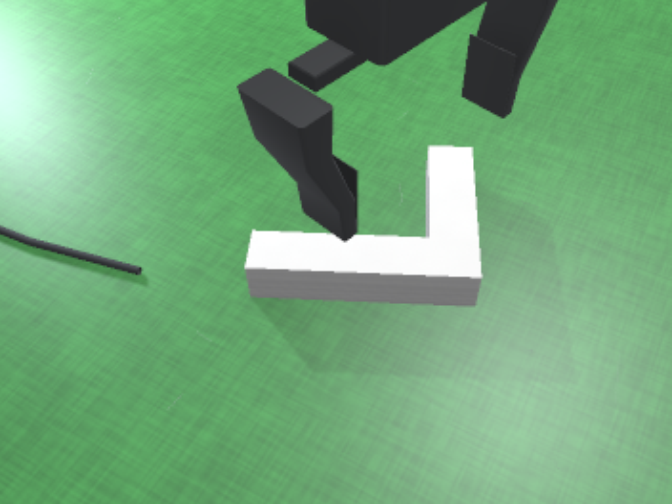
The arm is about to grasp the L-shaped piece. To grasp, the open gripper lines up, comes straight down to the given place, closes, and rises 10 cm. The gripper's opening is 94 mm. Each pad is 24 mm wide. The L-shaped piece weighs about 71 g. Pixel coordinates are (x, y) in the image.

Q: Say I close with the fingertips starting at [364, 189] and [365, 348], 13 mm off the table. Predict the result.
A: It's held firmly, and lifts cleanly.
